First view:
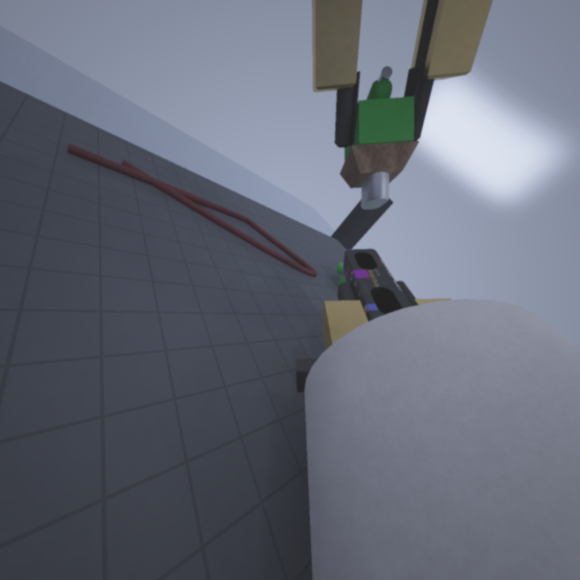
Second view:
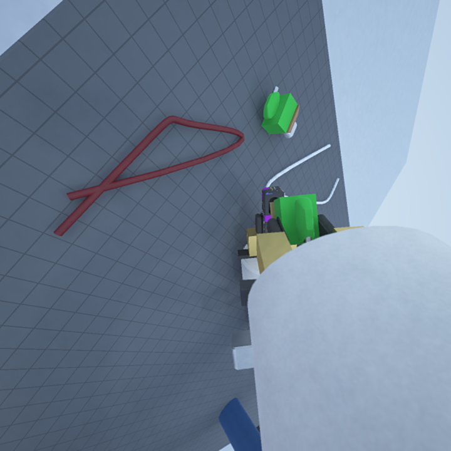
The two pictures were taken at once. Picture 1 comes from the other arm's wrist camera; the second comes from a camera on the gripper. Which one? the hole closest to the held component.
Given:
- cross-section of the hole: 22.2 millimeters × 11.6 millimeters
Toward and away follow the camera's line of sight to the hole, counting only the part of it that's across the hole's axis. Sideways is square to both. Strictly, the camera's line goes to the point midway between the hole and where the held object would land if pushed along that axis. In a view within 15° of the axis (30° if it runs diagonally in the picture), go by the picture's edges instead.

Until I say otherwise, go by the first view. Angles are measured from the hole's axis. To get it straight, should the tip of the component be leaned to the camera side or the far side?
Lean it 30.1° to the far side.

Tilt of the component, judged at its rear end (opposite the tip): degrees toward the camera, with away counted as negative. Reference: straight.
-30.1°

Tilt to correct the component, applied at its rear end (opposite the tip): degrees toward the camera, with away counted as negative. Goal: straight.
30.1°

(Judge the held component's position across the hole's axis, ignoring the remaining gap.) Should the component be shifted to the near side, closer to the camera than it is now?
Yes

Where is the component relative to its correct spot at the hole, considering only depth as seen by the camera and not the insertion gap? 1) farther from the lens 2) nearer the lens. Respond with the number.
1

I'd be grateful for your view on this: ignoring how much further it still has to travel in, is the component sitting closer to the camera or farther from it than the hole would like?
farther

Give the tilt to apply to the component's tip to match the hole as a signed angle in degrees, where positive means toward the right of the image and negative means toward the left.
-10.6°

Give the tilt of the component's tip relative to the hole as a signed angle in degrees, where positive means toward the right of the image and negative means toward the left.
+10.6°

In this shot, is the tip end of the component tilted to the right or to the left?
It's tilted to the right.
